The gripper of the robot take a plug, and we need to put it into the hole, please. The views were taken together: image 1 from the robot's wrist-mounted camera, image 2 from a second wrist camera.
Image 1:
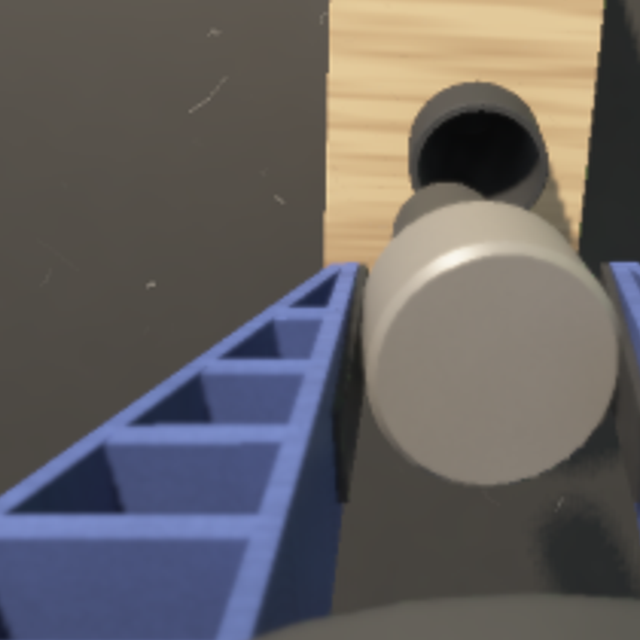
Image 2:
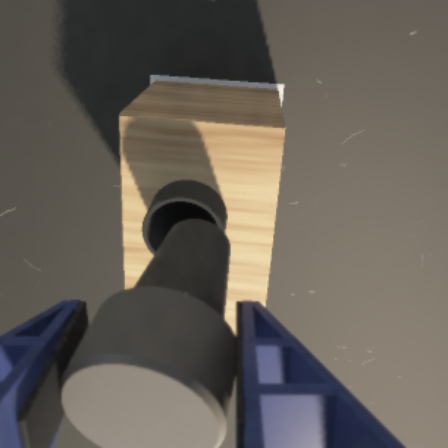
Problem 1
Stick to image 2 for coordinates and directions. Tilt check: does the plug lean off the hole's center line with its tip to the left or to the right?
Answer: Right

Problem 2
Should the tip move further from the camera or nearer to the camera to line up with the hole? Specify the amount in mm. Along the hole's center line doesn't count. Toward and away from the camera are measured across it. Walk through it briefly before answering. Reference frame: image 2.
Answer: Image 2: tip at [198, 245], hole at [182, 234]
Image 1: tip at [444, 232], hole at [479, 168]
Let g be the gap along the axis, d the offset away from image 2's camera, and s the offset to the right in image 2
s ≈ 4.8 mm
In image 2 it looks 1.5 mm out along the axis: 0.54 g + 0.84 d - 0.03 s = 1.5
In image 1 it looks 8.6 mm out along the axis: 0.4 g - 0.83 d - 0.38 s = 8.6
Solving: g = 12.9 mm, d = -6.3 mm
Answer: Further, 6.3 mm

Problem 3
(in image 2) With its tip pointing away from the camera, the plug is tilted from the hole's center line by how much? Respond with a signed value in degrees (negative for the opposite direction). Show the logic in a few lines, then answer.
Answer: Tip at [198, 245]
30 mm back along its center line: [162, 349]
If it were straight, that would be at [177, 336]
The difference has a component of 18.4 px further from the camera
At about 4.21 px/mm, that's 18.4 / 4.21 = 4.4 mm
Its back end leans asin(4.4 / 30) = 8° that way, so its tip points nearer to the camera
Answer: -8
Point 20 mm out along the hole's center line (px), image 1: [489, 223]
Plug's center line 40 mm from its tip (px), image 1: [494, 358]
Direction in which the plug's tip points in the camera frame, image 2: [0.16, -0.47, 0.87]
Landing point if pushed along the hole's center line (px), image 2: [204, 219]
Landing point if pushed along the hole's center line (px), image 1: [441, 196]

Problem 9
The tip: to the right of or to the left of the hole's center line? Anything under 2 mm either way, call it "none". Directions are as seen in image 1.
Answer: Left

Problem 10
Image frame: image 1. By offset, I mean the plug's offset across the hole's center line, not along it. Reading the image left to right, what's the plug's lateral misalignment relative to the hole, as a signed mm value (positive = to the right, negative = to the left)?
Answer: -6.7 mm

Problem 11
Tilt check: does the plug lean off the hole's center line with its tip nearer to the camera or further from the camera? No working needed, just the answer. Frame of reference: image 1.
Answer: Further

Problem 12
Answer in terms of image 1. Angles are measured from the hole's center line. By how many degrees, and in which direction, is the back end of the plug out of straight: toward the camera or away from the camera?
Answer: 6°, toward the camera
